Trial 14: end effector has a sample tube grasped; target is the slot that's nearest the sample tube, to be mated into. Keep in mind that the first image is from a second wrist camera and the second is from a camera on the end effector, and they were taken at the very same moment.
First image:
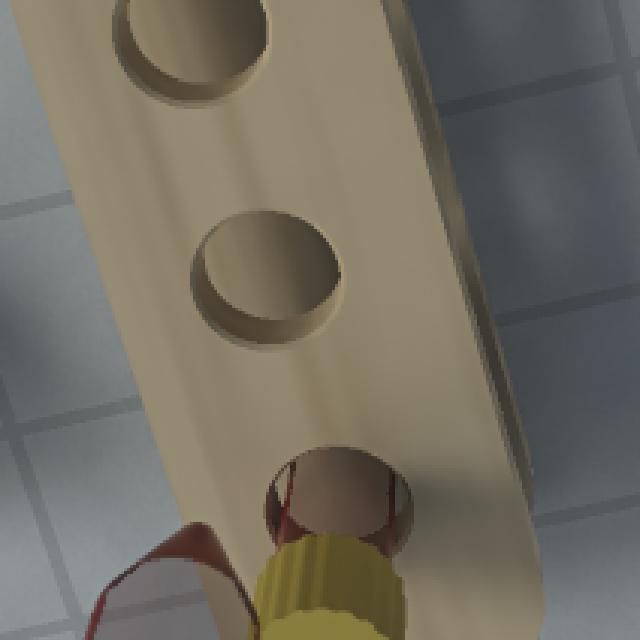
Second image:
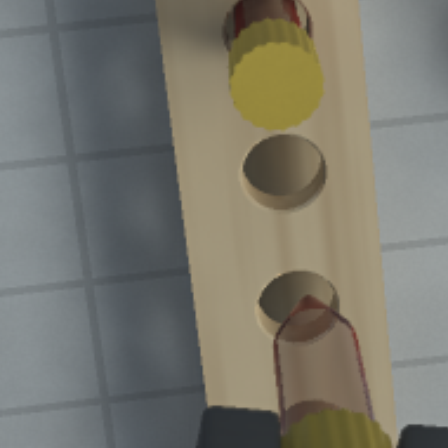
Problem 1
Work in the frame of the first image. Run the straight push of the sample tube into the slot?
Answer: Yes. It's lined up and straight, so slide it straight in.

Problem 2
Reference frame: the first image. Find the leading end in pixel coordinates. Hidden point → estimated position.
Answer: [197, 539]

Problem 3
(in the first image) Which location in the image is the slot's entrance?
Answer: [268, 281]

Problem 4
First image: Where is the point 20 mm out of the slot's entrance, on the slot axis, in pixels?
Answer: [242, 388]

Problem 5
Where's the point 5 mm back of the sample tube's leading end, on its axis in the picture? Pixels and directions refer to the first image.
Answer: [186, 584]

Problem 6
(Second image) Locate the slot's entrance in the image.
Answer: [283, 173]

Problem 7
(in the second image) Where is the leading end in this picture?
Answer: [308, 304]

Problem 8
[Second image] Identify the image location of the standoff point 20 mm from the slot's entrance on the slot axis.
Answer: [292, 232]

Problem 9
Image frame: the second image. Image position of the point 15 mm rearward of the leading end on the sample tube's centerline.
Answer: [319, 369]

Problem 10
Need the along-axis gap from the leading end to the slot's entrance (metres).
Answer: 0.040 m

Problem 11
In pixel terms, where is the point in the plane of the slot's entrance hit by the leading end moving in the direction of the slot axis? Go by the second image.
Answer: [287, 172]

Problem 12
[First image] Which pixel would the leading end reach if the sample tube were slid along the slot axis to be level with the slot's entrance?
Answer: [260, 284]
